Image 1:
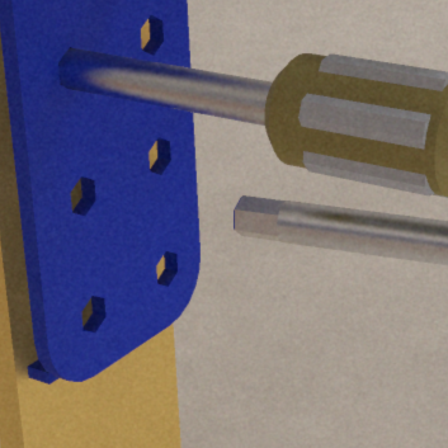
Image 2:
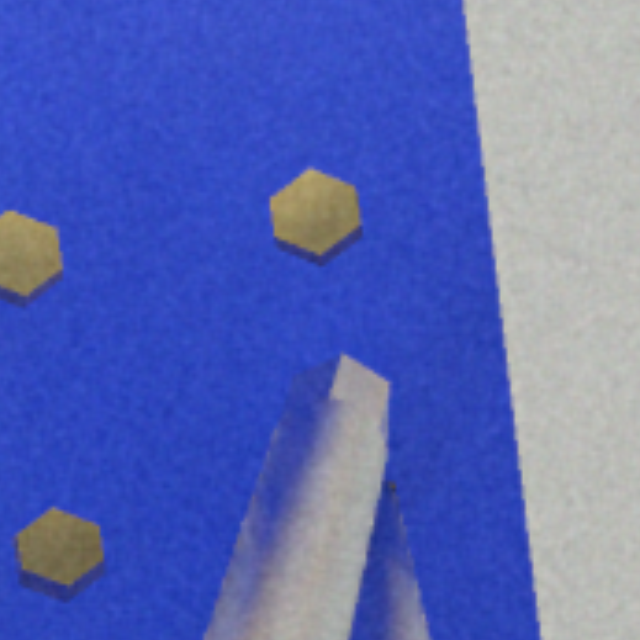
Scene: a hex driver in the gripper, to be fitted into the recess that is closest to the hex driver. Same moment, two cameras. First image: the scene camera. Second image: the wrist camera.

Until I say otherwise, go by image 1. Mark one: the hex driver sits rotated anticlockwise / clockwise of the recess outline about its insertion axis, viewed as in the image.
clockwise
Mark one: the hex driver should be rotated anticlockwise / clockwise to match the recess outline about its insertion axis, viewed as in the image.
anticlockwise
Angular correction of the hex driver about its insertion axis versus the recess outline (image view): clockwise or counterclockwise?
counterclockwise
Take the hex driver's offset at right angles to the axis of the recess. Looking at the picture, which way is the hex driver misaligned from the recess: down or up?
Up
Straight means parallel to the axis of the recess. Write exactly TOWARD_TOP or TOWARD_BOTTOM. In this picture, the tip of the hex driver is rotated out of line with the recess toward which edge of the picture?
TOWARD_BOTTOM
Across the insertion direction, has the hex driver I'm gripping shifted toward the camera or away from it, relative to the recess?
It has shifted toward the camera.
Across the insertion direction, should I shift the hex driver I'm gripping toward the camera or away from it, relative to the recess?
I should shift it away from the camera.
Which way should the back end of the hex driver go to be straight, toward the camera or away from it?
Toward the camera, by 8°.
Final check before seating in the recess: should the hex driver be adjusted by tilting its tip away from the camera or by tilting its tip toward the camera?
It should be adjusted by tilting its tip 8° away from the camera.
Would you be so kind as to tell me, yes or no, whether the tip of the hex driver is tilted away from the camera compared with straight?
No
